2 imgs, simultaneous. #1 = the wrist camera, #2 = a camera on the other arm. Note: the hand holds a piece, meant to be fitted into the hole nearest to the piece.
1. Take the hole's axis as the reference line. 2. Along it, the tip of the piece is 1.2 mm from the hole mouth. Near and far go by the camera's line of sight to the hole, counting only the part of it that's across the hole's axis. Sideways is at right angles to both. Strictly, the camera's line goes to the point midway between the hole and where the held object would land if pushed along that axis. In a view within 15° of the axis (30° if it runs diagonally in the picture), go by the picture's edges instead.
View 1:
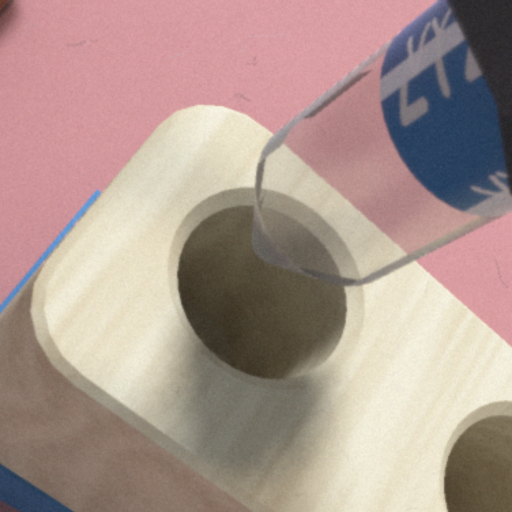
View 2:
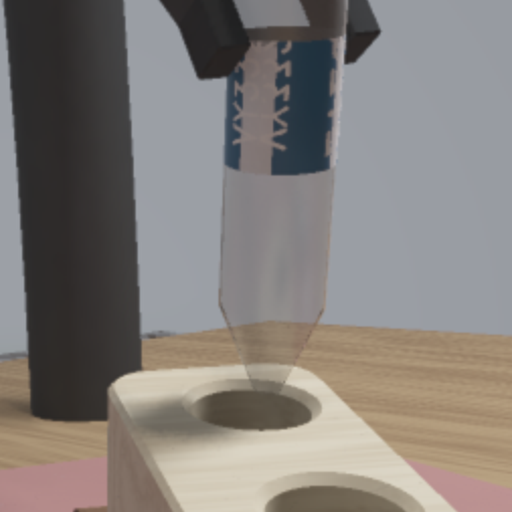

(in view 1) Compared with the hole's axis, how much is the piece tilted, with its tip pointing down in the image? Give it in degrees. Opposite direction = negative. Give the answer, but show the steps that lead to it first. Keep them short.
Tip at [270, 244]
50 mm back along its center line: [463, 120]
If it were straight, that would be at [453, 103]
The difference has a component of 19.4 px down in the image
At about 9.52 px/mm, that's 19.4 / 9.52 = 2.0 mm
Its rear end leans asin(2.0 / 50) = 2° that way, so its tip points up in the image
So: -2

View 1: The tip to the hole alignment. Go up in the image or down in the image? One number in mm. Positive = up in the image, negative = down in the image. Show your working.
Tip at [270, 244], hole at [271, 288]
Gap along the axis ≈ 1.2 mm
Pushed straight in, it lands at [266, 247]
Its miss has a component of 35.8 px up in the image
Scale that way ≈ 7.3 px/mm
Offset = 35.8 / 7.3 = 4.9 mm
So: -4.9

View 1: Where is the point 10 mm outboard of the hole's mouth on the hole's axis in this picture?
[301, 267]

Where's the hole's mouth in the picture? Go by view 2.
[251, 403]

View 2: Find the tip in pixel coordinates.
[266, 390]

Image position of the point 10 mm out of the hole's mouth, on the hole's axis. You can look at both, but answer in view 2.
[253, 360]

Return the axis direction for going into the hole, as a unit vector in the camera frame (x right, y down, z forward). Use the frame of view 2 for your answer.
[0.03, 0.94, 0.35]

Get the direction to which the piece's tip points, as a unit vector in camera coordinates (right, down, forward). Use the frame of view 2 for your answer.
[0.04, 0.92, 0.38]

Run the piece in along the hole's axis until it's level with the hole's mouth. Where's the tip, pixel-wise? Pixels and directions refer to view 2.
[266, 395]
